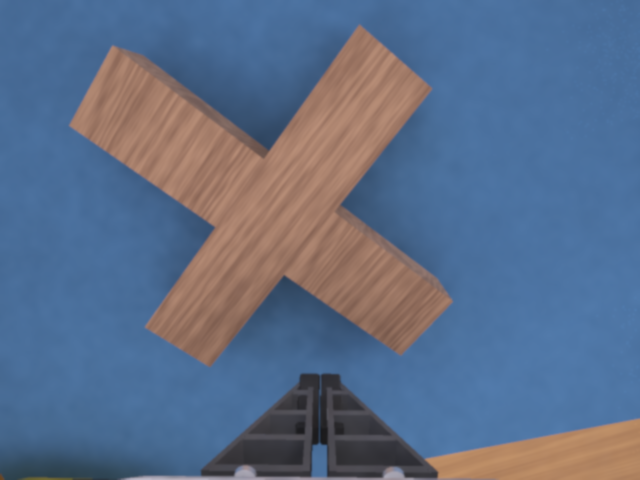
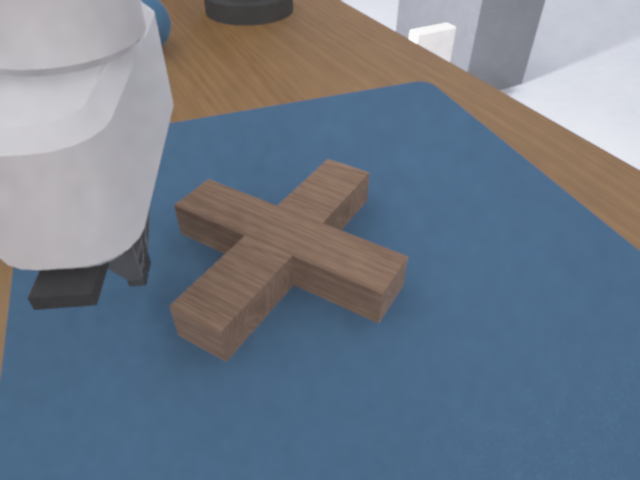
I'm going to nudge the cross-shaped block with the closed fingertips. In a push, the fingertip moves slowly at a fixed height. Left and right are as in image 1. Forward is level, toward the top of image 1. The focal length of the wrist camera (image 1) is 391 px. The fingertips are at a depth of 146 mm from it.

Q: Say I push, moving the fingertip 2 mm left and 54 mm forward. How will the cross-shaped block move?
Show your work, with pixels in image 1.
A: The push goes from [320, 381] to [314, 245].
In image 1, it goes mostly up.
The center of mass is at [277, 212].
The push's line passes right of the center of mass.
Pushing up, right of the center of mass, turns it counterclockwise.
Answer: It slides, and turns counterclockwise by about 15° (seen from above).
